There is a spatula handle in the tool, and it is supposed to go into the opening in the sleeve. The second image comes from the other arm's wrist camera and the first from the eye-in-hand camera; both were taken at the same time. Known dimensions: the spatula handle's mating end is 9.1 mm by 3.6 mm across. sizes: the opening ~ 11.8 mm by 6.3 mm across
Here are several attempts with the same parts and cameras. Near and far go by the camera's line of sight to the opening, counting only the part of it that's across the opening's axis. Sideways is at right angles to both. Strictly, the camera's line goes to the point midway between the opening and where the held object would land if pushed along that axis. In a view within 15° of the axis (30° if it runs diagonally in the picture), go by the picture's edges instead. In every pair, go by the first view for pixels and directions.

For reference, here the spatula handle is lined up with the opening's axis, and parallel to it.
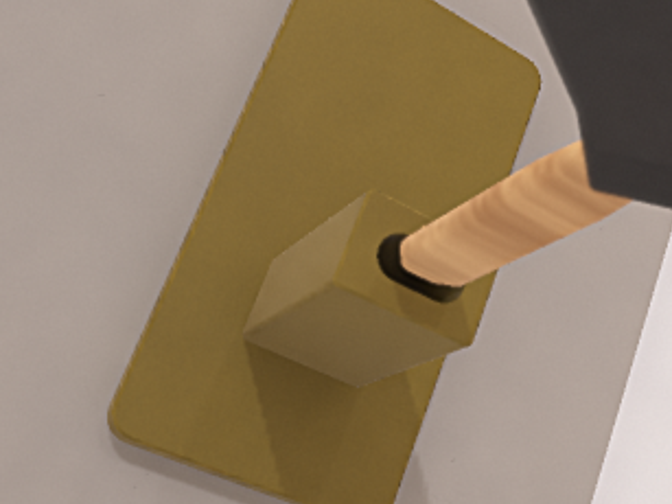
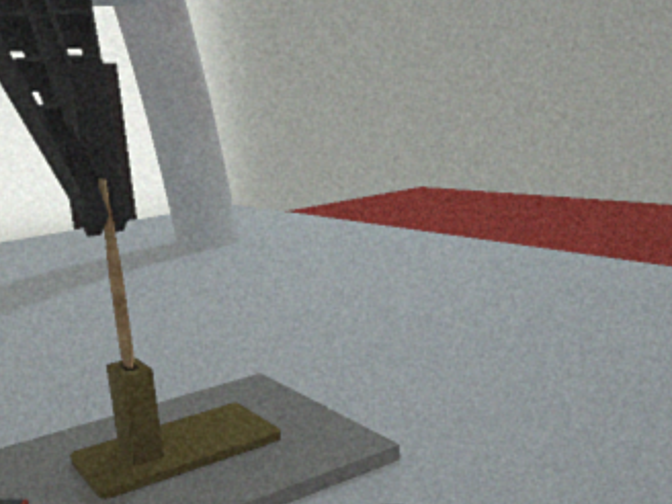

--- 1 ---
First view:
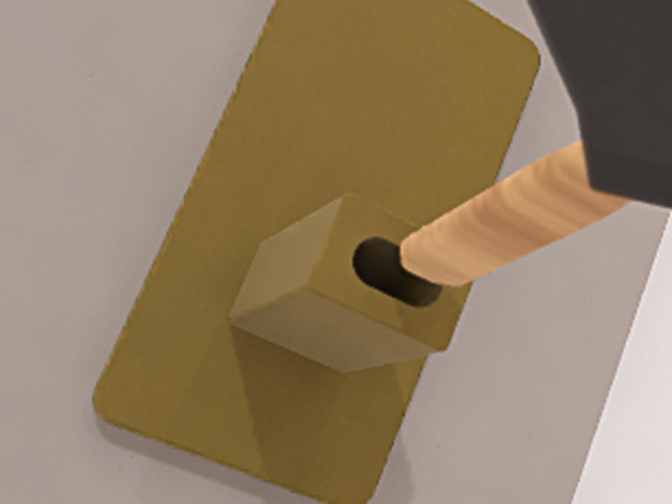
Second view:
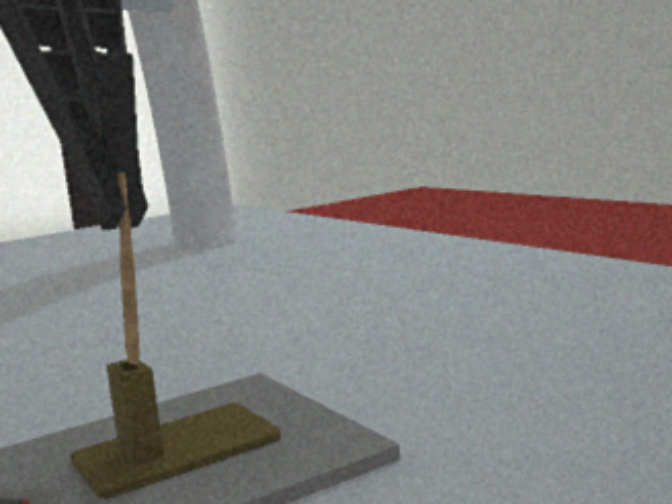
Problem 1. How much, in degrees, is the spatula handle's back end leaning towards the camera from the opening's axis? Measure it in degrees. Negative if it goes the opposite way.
-3.0
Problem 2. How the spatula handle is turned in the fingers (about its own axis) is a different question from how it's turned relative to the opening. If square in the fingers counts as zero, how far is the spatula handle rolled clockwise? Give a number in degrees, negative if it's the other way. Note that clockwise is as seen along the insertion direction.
0.0
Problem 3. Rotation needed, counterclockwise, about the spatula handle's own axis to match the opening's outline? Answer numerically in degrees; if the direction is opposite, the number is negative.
0.0
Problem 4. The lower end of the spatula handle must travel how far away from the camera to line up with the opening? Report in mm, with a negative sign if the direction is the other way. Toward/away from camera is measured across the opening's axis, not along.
-2.4
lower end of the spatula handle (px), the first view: [422, 268]
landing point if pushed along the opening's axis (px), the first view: [417, 269]

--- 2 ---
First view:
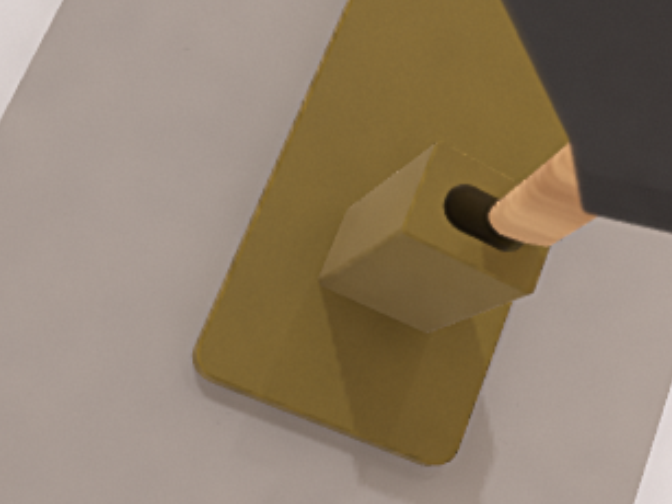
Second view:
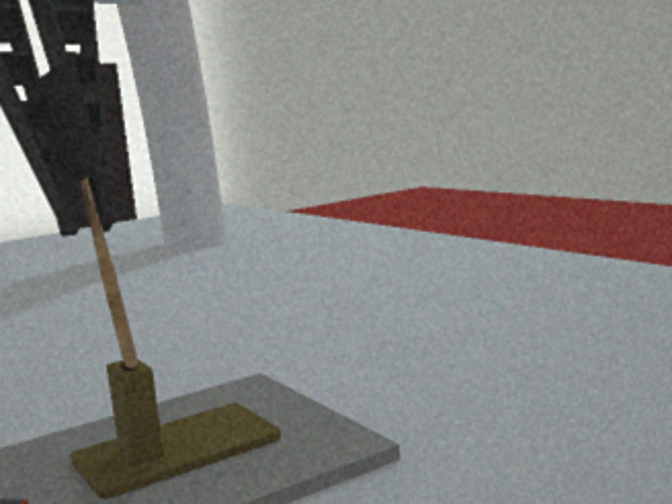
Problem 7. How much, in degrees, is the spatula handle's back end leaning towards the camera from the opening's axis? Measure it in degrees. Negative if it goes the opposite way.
+7.6
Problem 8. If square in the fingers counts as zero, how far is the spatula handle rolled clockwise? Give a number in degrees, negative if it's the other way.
-5.0
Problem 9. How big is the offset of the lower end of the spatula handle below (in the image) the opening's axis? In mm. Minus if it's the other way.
+3.0
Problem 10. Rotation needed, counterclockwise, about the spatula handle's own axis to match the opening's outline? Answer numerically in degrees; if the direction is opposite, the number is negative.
-5.7
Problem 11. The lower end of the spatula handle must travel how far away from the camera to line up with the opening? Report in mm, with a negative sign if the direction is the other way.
-2.4
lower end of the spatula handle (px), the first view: [515, 230]
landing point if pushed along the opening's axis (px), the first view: [512, 232]

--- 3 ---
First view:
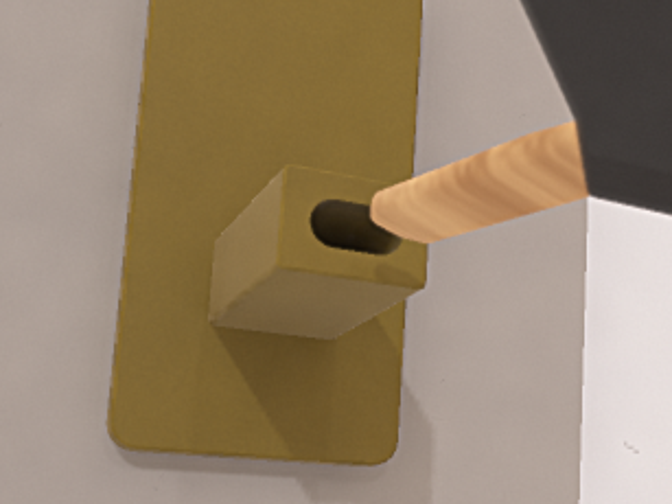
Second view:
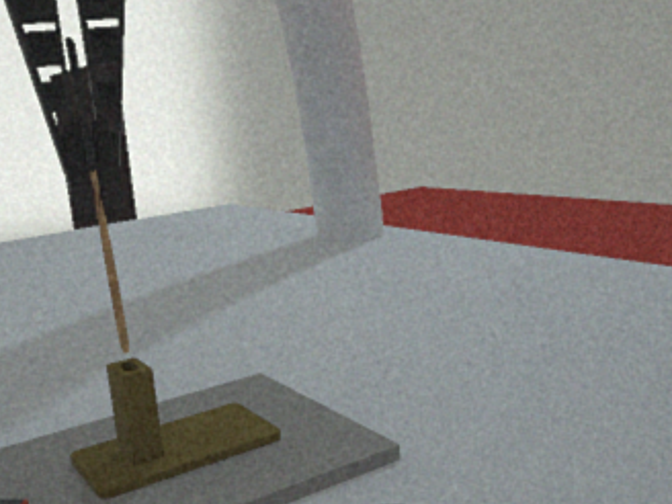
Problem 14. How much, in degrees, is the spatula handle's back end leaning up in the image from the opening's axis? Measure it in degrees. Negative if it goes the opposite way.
-4.5
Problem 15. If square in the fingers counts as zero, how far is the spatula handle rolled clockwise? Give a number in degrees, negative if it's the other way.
-0.2
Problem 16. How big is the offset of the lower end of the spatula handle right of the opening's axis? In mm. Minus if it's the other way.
+1.8
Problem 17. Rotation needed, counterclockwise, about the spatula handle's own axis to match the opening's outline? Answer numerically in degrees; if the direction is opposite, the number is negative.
+17.0
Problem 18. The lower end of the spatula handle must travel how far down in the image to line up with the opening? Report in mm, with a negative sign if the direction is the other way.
-1.0
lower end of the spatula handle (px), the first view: [391, 222]
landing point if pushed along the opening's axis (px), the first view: [370, 237]
